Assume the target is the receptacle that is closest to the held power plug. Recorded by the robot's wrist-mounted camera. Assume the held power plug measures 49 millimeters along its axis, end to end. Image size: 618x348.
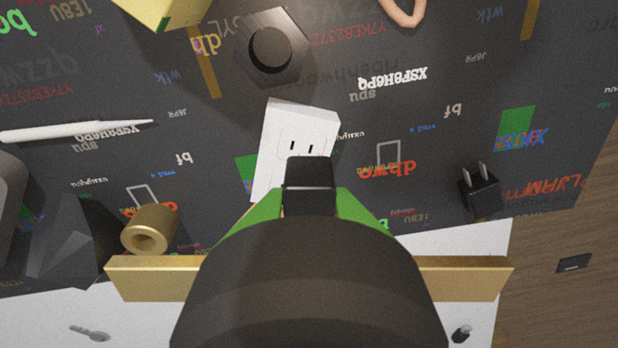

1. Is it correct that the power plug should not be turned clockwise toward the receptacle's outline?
No
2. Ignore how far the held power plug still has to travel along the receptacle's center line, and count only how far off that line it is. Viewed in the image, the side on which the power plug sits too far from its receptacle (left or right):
Right
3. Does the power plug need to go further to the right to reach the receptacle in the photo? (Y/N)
N
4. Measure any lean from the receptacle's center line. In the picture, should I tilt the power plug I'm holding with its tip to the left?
Yes
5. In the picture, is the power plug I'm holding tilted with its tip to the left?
No
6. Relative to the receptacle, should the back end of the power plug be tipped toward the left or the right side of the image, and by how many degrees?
Toward the right side, 3 degrees
